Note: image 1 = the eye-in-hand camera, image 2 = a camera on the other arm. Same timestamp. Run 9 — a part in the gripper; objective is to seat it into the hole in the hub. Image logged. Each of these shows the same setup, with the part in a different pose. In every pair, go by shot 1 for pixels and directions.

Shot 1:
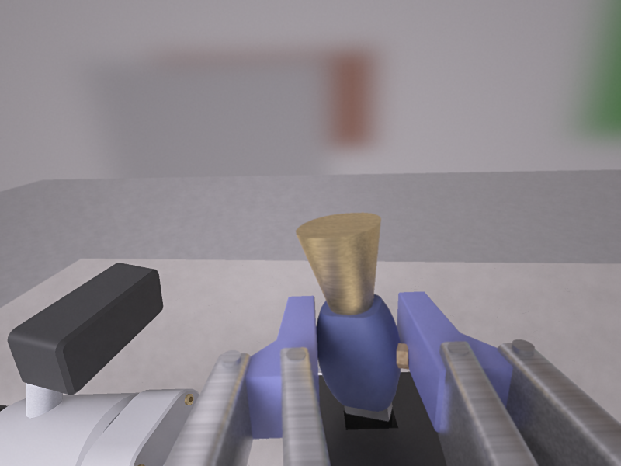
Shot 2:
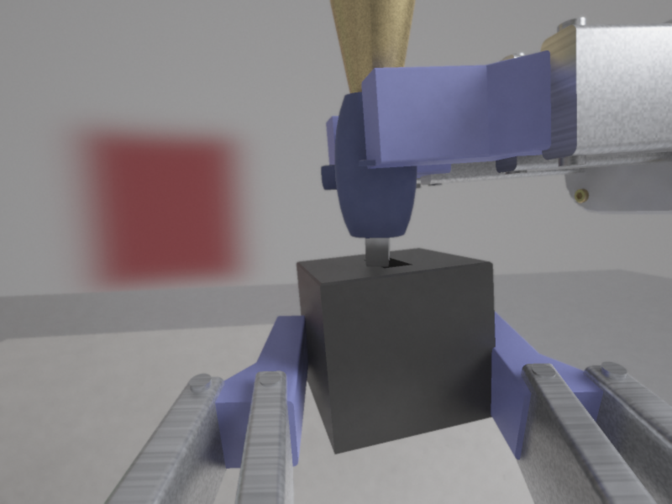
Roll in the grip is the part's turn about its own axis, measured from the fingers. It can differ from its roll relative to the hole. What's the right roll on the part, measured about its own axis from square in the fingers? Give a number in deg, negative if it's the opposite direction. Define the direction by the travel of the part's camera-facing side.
-23.6
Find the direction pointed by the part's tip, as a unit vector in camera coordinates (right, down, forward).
[0.18, 0.94, 0.30]
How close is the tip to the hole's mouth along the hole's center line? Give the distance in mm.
1 mm

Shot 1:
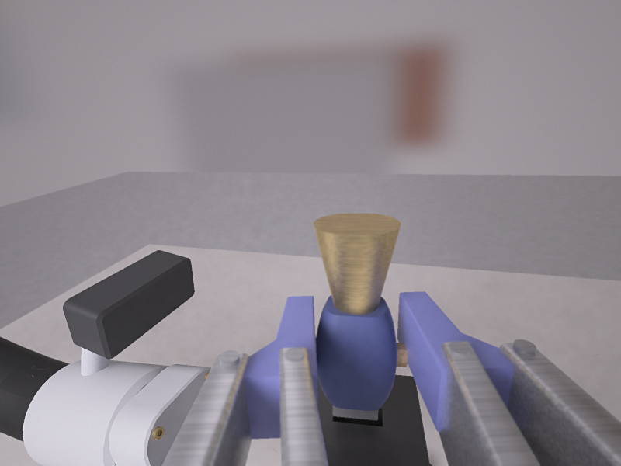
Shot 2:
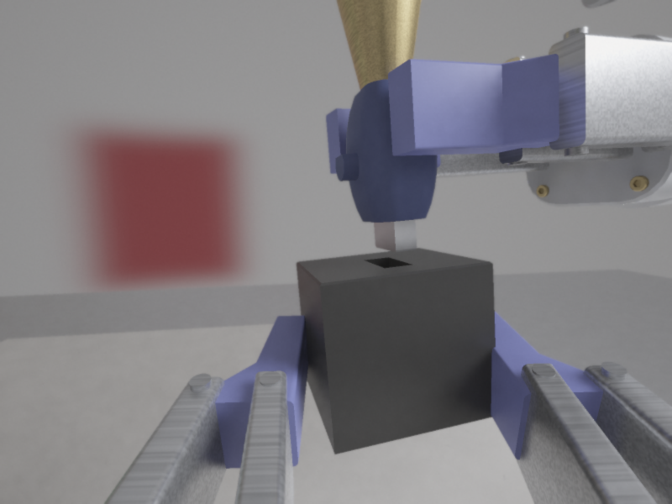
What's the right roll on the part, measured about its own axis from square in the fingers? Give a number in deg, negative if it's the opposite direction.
-9.6
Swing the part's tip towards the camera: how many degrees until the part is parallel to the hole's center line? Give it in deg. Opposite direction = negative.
0.0
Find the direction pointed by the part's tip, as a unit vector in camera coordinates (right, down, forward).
[0.04, 0.95, 0.31]
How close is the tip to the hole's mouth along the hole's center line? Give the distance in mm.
4 mm

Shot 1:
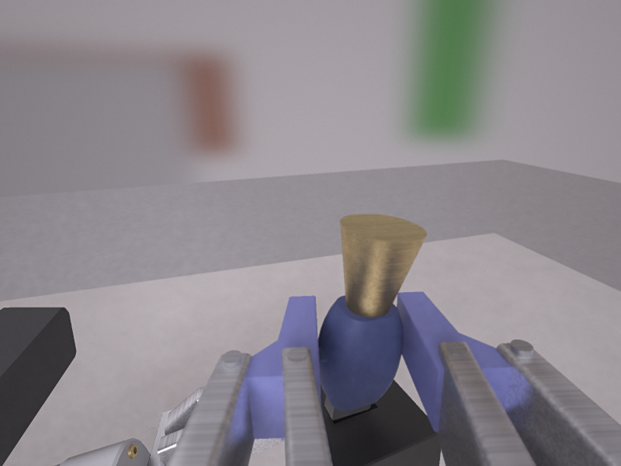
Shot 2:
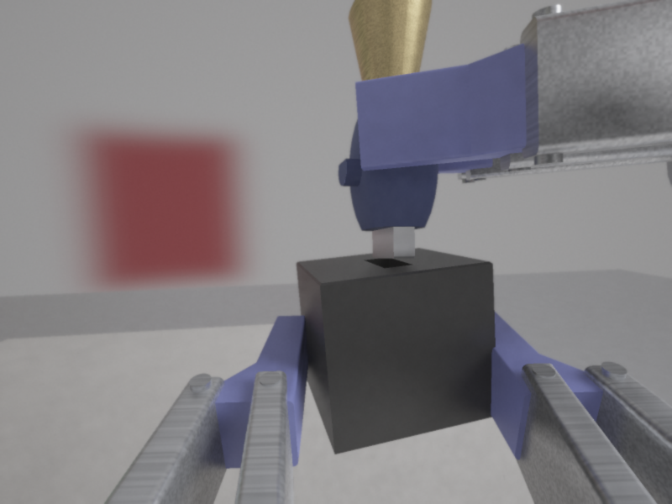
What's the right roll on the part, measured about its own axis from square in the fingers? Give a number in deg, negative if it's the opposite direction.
23.1
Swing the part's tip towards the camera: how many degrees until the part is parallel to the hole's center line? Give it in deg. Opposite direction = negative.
1.9
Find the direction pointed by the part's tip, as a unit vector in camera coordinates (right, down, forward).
[-0.11, 0.93, 0.35]
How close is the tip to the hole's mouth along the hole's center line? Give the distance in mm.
1 mm

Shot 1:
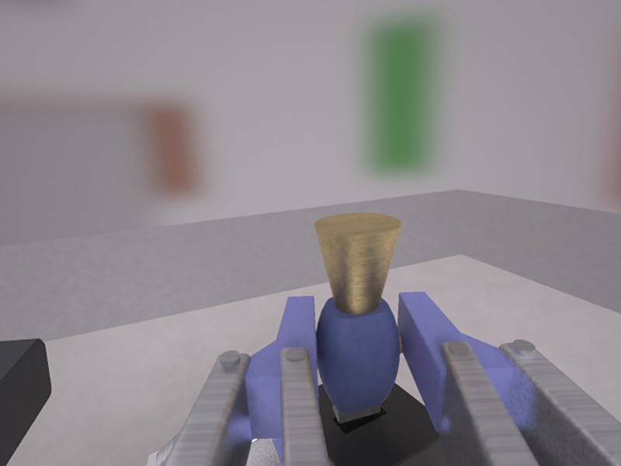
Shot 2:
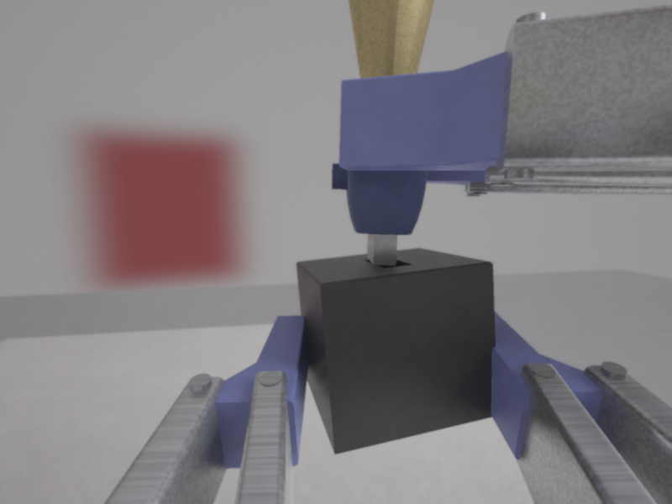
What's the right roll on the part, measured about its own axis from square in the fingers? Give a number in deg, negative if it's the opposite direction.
15.8
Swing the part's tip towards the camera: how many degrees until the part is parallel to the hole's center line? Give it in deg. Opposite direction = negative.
5.7
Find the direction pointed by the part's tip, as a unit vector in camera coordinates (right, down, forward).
[0.04, 0.95, 0.31]
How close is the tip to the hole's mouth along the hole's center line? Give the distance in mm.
0 mm

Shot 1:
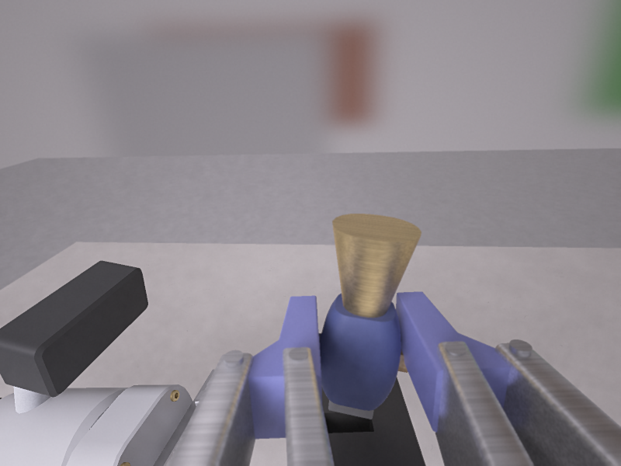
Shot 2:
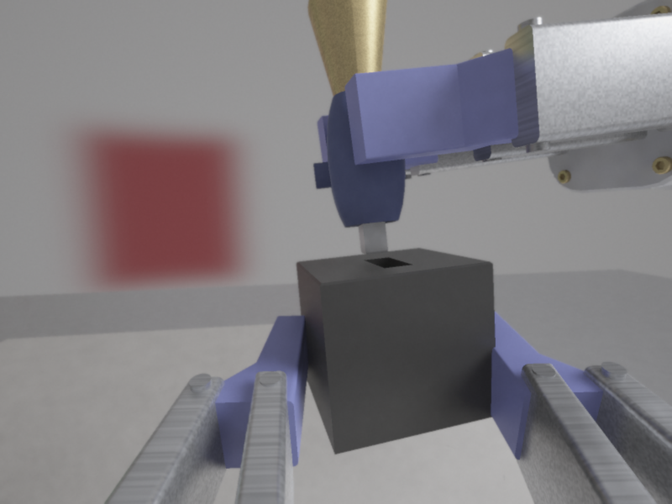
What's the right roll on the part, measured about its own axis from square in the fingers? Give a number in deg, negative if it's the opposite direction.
-12.3
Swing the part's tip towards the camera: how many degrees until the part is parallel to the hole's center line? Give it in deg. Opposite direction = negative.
-1.1
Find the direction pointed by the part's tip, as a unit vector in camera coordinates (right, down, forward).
[-0.06, 0.93, 0.36]
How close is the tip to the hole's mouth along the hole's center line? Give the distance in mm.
3 mm

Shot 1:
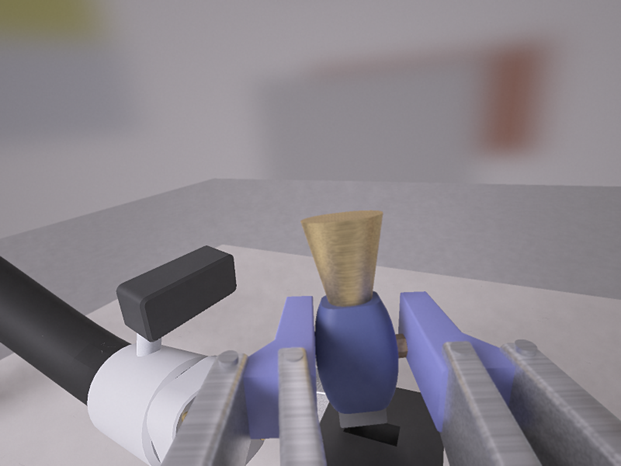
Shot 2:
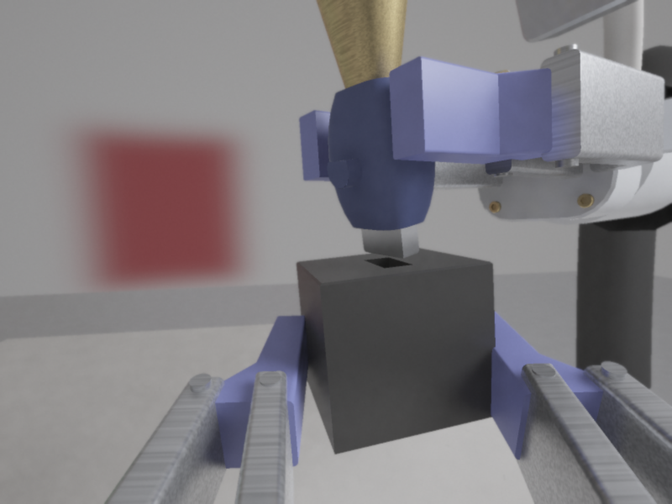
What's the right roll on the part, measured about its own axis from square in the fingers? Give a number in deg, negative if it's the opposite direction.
-0.4
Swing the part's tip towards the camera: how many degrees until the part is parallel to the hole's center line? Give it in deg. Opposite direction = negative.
-6.3
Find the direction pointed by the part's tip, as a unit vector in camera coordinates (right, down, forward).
[0.12, 0.98, 0.16]
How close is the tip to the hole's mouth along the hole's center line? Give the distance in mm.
3 mm
